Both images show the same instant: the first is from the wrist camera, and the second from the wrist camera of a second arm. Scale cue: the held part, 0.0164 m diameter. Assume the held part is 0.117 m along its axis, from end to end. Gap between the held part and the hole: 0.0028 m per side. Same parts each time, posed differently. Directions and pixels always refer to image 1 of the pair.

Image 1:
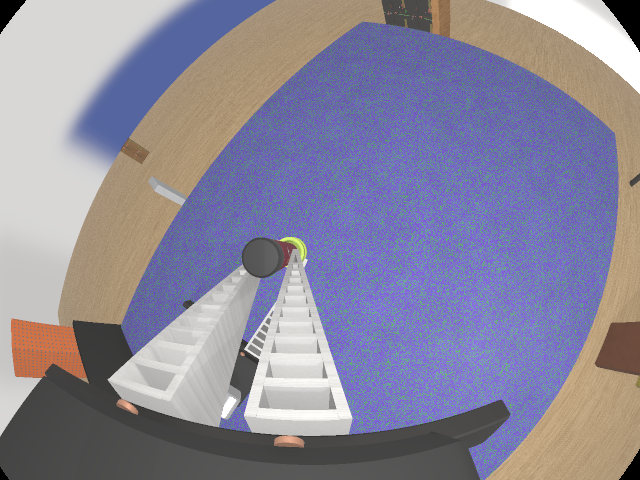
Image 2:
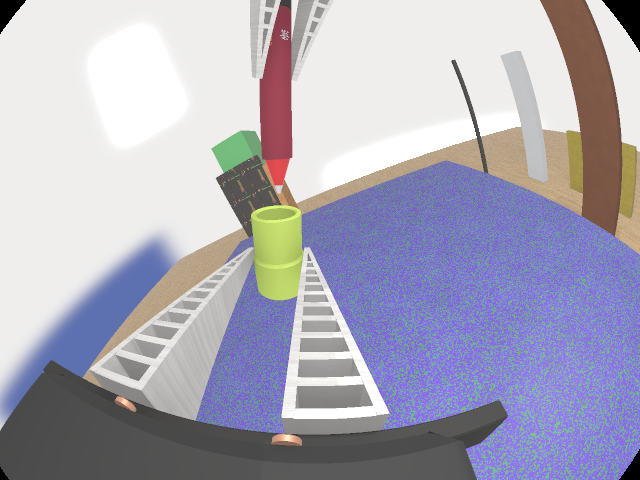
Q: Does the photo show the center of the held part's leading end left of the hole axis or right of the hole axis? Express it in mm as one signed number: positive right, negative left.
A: 3

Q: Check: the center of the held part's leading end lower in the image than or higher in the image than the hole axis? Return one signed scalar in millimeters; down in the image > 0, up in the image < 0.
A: 0
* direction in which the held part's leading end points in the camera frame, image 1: [0.00, -0.01, 1.00]

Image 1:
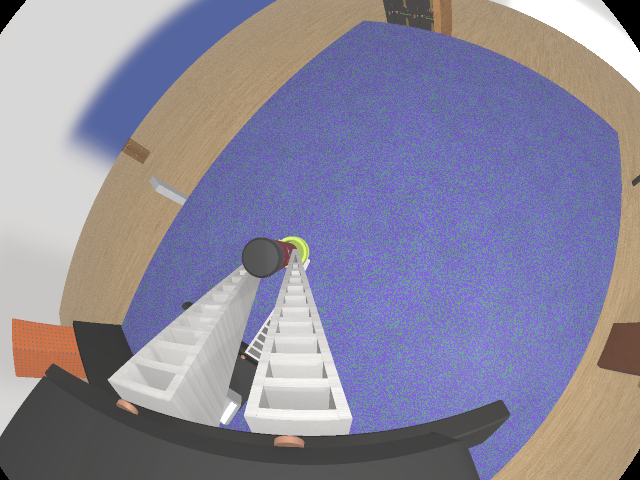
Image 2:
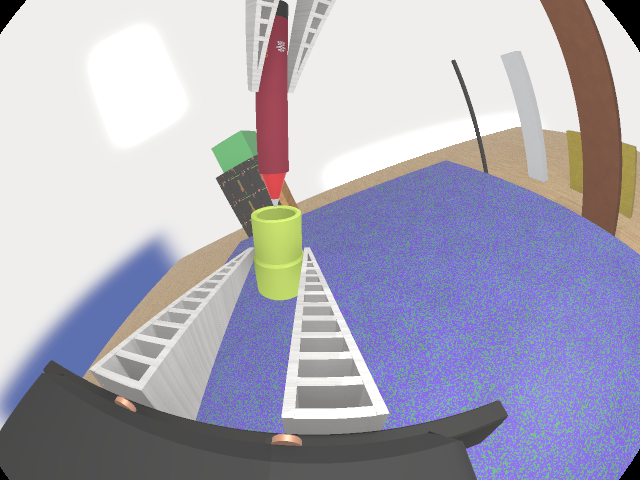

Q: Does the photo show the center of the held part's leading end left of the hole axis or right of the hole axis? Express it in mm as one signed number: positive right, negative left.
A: 0

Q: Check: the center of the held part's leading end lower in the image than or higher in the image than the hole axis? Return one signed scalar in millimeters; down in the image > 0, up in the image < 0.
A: 0
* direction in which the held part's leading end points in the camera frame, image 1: [0.00, -0.01, 1.00]

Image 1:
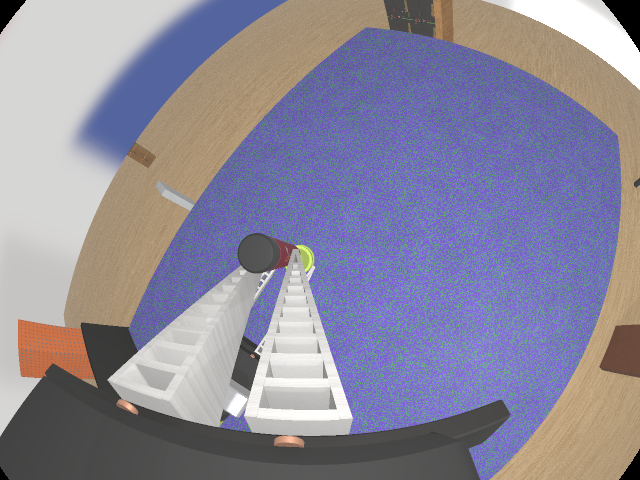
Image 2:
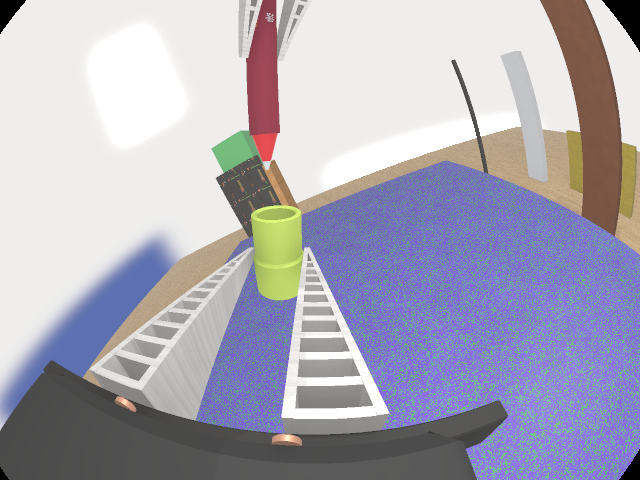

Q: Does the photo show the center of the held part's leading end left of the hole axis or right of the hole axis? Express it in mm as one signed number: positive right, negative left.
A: -1

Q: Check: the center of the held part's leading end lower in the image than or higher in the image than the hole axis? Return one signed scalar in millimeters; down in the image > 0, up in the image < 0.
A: -5
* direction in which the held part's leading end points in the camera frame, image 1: [0.04, 0.02, 1.00]

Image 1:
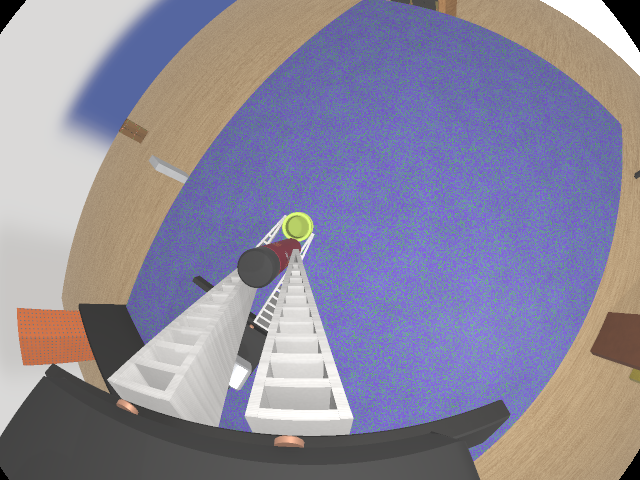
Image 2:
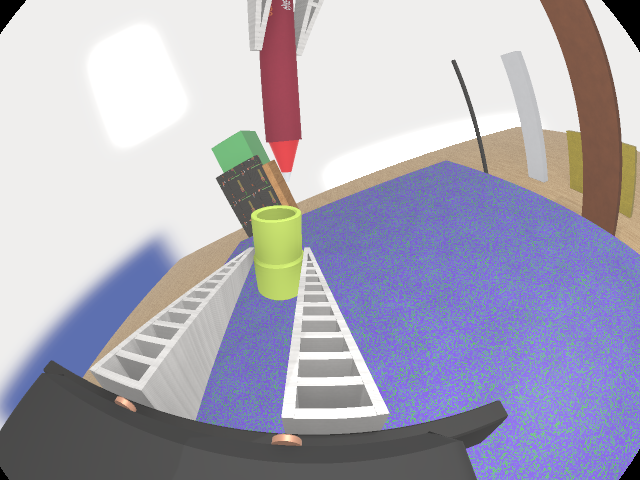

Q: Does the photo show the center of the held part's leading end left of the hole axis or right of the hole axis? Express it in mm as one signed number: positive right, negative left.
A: -1

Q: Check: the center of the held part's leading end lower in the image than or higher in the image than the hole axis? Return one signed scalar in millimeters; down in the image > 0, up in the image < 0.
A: 17
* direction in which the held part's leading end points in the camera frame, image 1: [0.05, -0.09, 0.99]

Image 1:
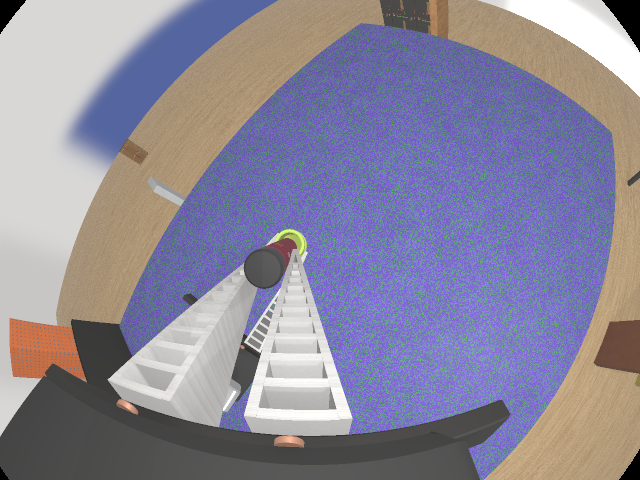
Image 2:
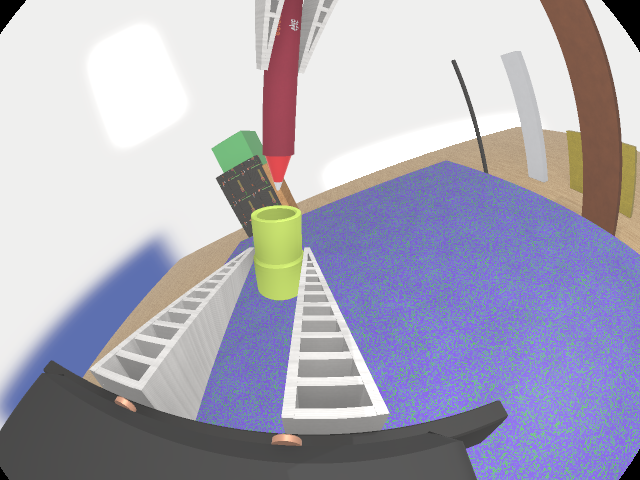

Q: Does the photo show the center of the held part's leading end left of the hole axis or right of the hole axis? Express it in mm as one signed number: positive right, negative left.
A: 1

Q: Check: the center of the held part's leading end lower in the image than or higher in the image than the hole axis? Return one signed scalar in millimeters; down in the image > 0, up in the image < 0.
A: 2
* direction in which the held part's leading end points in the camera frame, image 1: [-0.01, -0.10, 1.00]

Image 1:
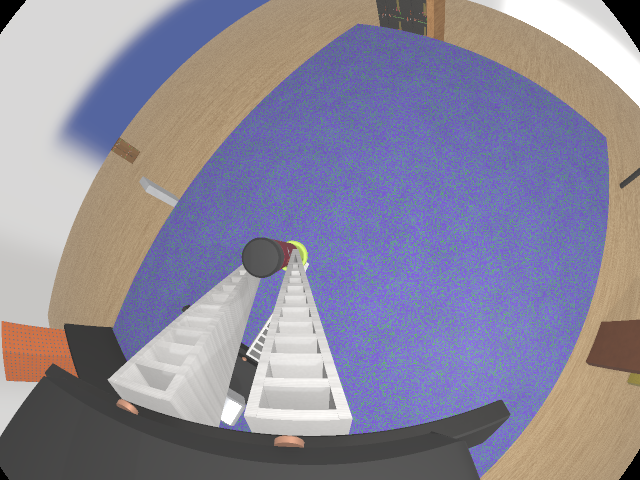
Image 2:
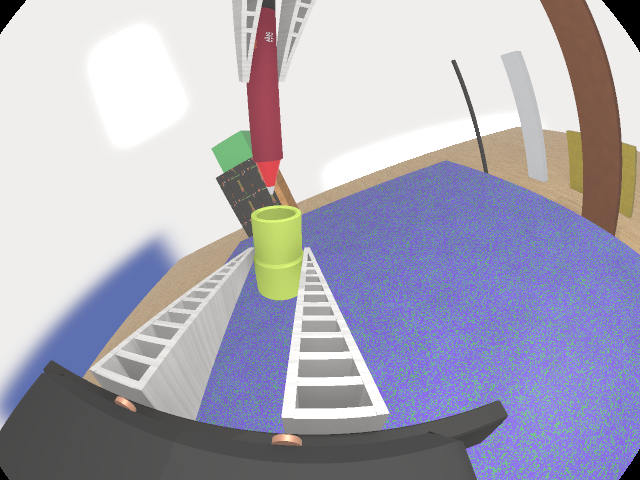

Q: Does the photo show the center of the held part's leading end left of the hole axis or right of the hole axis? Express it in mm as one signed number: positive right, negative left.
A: 0

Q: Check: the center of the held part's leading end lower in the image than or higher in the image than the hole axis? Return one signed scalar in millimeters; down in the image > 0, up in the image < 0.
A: -4
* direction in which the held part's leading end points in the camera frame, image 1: [0.00, -0.01, 1.00]
